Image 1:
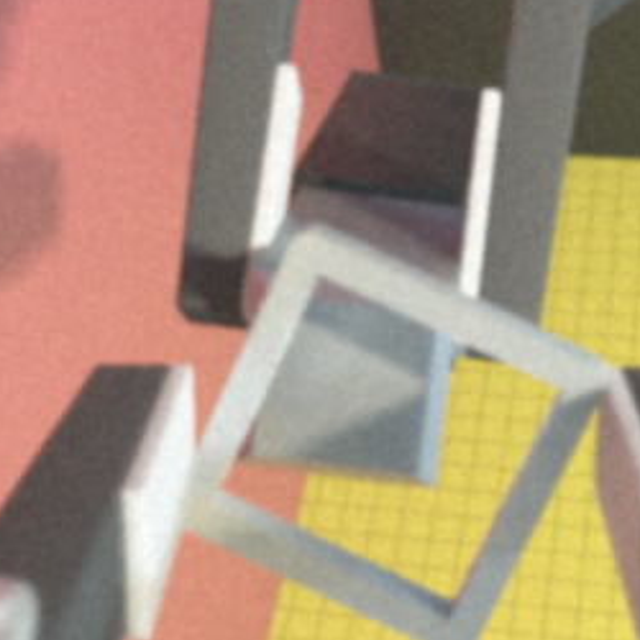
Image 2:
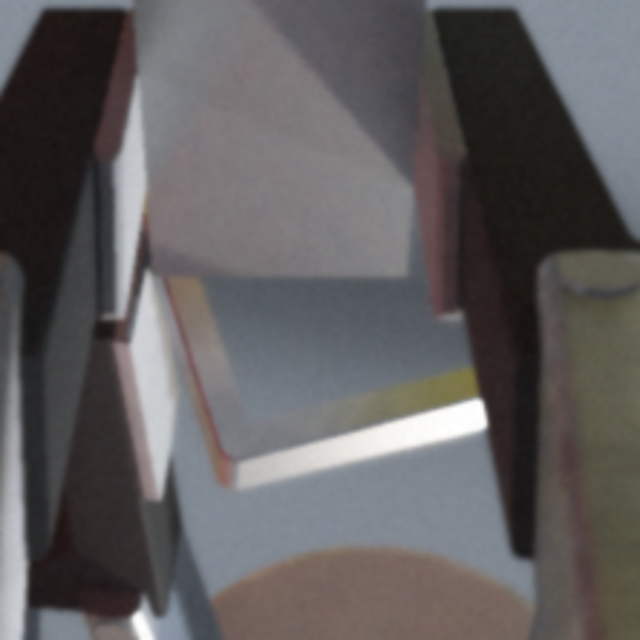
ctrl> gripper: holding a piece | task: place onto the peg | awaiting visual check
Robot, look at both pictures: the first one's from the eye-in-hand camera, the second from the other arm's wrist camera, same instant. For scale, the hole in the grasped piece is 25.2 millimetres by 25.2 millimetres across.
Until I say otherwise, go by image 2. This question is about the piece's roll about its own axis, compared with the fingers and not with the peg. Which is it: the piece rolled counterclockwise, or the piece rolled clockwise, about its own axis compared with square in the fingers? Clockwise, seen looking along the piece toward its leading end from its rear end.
Clockwise

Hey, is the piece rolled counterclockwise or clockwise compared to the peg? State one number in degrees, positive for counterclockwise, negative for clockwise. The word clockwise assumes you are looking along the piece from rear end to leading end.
-18

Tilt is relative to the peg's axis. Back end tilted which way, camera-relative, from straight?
Toward the camera.

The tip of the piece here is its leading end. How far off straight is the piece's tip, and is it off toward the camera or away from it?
2°, away from the camera

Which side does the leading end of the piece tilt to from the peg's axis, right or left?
Right

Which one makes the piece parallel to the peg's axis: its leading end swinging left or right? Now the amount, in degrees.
Left, 3 degrees

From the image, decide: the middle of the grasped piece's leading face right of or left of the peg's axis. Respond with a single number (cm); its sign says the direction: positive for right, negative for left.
0.5

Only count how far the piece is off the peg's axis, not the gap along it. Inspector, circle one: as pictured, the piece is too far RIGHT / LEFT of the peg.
Right
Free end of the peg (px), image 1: (344, 386)
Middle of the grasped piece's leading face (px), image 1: (389, 433)
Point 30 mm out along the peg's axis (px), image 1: (314, 500)
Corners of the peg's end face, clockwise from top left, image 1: (268, 294), (438, 316), (417, 476), (252, 454)
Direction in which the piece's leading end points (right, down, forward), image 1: [0.10, -0.17, 0.98]
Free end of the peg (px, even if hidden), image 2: (279, 190)
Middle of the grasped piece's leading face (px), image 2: (337, 276)
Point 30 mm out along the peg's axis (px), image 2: (279, 382)
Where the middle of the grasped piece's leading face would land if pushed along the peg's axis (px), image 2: (340, 192)
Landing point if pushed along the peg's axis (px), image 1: (396, 391)

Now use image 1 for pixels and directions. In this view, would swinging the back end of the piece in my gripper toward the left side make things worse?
Yes

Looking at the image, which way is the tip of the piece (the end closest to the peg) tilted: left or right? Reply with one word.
right

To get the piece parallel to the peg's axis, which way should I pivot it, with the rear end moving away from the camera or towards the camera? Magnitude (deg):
Away, 1 degree

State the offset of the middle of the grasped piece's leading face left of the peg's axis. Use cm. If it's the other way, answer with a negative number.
-0.5

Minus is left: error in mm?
5 mm
